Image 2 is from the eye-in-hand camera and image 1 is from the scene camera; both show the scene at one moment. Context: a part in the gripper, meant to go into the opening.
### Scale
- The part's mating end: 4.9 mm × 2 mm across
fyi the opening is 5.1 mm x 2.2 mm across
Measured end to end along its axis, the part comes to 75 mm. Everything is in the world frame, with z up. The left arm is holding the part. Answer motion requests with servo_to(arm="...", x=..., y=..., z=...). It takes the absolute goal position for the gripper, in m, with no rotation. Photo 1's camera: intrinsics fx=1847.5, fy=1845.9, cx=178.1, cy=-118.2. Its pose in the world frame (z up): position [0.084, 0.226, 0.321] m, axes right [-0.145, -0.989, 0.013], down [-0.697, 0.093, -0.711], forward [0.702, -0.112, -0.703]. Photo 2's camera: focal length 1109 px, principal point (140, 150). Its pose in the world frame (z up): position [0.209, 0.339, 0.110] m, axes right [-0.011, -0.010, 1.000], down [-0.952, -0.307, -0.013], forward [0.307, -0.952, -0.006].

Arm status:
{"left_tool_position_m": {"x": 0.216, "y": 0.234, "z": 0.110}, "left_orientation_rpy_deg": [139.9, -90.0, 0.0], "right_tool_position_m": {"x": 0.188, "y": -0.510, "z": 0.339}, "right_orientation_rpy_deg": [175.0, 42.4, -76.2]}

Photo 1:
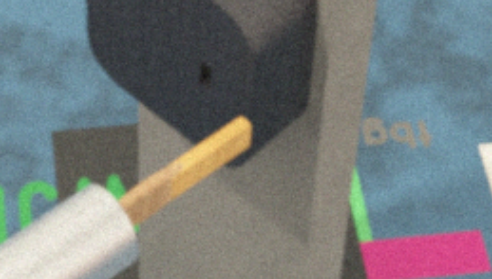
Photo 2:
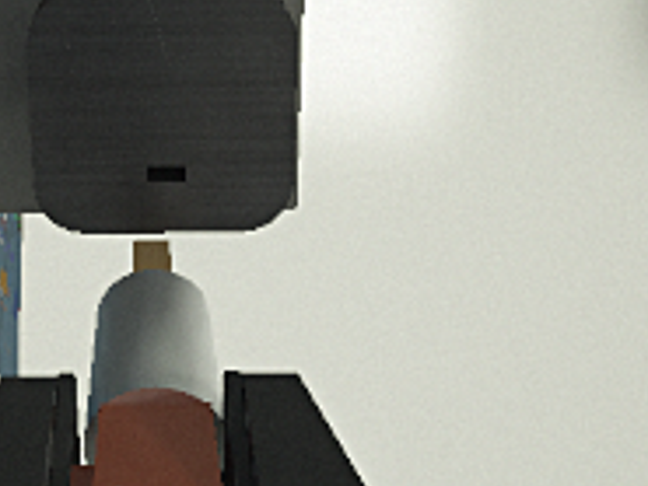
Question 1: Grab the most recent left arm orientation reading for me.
[139.9, -90.0, 0.0]
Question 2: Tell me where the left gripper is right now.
{"x": 0.216, "y": 0.234, "z": 0.110}
